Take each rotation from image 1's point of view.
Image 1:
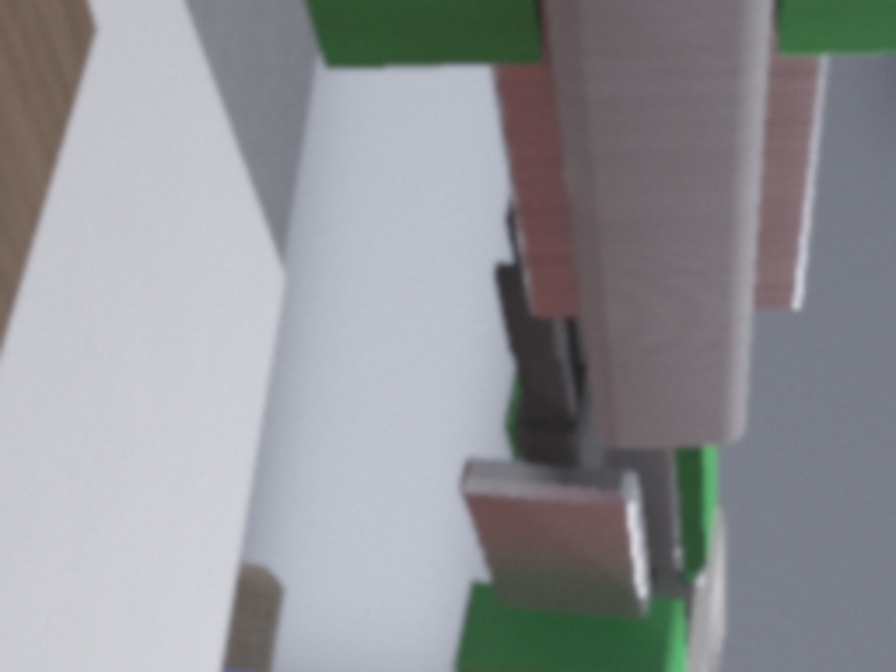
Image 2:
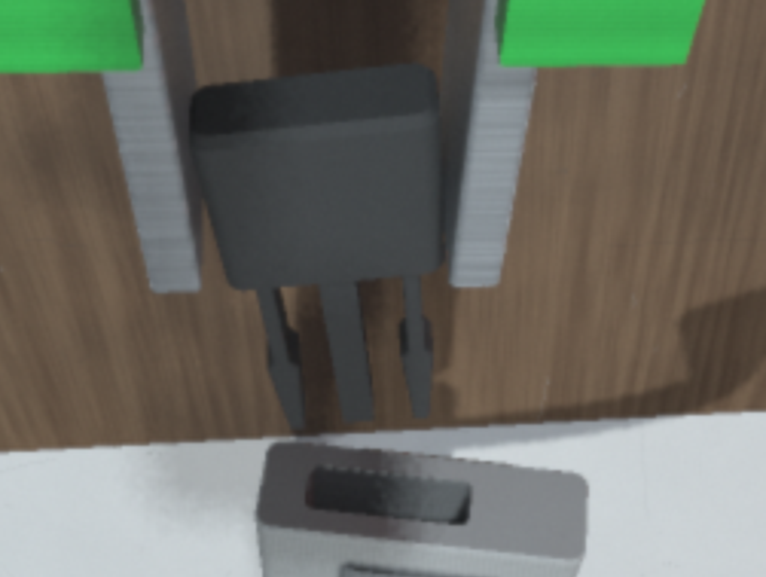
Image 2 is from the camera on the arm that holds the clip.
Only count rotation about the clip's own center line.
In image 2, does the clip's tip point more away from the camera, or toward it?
away
